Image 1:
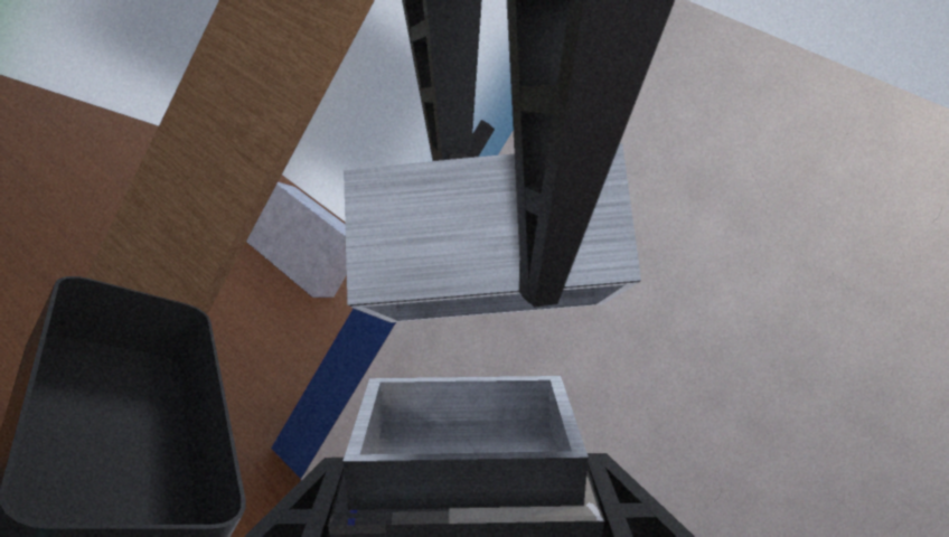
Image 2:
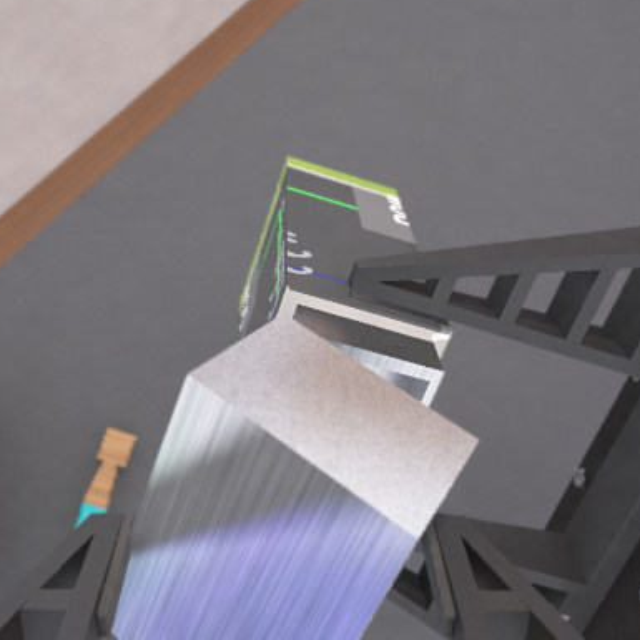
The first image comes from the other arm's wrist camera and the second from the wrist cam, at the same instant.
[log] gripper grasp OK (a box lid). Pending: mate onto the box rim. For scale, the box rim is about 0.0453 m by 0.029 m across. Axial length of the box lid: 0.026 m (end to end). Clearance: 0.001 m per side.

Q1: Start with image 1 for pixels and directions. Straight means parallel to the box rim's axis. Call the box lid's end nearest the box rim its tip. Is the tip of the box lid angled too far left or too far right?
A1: Too far right

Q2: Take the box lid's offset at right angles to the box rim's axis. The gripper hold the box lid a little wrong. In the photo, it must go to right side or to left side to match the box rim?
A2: Left side

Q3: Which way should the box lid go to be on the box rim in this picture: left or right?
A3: left

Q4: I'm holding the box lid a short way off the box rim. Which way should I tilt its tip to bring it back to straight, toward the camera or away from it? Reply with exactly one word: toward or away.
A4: away

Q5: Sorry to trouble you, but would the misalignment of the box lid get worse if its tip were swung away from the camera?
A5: No

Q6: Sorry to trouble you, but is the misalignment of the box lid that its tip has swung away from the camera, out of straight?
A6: No

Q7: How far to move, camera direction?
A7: 6.1 mm toward the camera.

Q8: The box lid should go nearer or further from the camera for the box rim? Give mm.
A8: Nearer, 6.1 mm.
